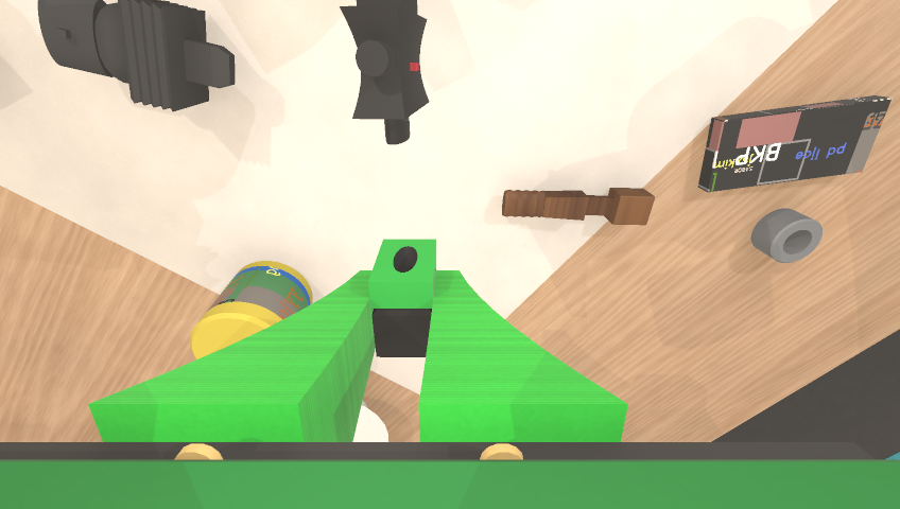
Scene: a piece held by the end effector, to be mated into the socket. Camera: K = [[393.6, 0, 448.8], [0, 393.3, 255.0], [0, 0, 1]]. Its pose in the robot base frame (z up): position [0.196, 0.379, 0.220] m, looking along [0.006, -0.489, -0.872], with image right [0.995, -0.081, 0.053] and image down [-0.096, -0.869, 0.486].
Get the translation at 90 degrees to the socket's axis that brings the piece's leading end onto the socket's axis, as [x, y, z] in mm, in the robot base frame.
[0.1, 0.0, 1.7]
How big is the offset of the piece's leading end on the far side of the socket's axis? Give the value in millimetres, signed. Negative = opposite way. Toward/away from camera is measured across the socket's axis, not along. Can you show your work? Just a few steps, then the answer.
Tip at (398, 139), socket at (405, 258)
Gap along the axis ≈ 29.2 mm
Pushed straight in, it lands at (405, 255)
Its miss has a component of 3.1 px to the far side
Scale that way ≈ 1.81 px/mm
Offset = 3.1 / 1.81 = 1.7 mm
Final answer: +1.7
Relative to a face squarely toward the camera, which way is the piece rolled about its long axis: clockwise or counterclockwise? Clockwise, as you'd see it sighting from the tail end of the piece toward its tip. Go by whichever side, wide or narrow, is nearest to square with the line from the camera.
clockwise
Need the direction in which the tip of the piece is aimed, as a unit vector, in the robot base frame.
[-0.08, -1.00, 0.04]
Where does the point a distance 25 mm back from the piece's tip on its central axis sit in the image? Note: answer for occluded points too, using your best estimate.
(389, 7)
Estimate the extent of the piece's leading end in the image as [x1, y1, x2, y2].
[386, 134, 409, 144]
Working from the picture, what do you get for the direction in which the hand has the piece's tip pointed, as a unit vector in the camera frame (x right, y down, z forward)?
[0.01, 0.89, 0.45]
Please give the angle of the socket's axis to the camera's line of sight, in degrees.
62°
